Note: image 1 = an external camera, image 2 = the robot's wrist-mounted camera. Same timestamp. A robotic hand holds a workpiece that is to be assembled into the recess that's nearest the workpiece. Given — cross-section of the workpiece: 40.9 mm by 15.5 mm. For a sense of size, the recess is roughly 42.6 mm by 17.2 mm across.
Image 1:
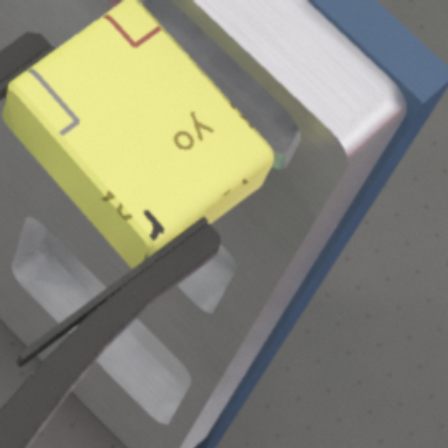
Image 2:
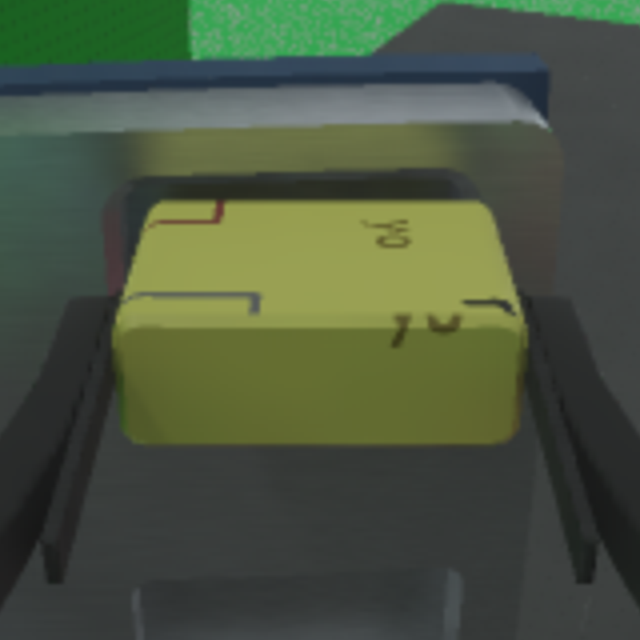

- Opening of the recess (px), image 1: (202, 67)
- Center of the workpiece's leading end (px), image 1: (197, 90)
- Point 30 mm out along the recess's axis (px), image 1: (86, 167)
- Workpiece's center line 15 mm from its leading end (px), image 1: (135, 135)
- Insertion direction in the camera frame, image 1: [0.74, -0.64, 0.19]
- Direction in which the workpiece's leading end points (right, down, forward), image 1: [0.79, -0.59, 0.17]
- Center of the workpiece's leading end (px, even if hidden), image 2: (319, 257)
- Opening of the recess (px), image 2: (294, 252)
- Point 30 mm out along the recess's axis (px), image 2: (311, 377)
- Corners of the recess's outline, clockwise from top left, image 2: (116, 192), (468, 182), (461, 307), (125, 319)
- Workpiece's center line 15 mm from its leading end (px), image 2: (319, 317)
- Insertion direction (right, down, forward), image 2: [-0.08, -0.42, 0.91]
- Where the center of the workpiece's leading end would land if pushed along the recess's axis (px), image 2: (317, 242)
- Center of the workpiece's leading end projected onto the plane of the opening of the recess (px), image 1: (214, 75)
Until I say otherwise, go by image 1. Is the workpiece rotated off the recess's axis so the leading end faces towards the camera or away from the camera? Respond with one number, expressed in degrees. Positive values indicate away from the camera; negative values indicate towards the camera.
-1
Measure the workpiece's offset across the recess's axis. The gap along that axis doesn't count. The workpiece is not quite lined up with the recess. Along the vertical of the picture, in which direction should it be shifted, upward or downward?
Upward
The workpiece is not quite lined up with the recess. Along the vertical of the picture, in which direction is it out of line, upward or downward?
Downward
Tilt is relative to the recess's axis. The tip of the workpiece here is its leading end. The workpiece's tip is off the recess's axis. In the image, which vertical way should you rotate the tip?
Up
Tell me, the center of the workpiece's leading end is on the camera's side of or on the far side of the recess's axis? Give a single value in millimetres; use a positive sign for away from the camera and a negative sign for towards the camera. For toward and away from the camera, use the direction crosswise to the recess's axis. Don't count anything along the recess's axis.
-2
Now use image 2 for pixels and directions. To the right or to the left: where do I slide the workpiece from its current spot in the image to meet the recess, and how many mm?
To the left, 3 mm
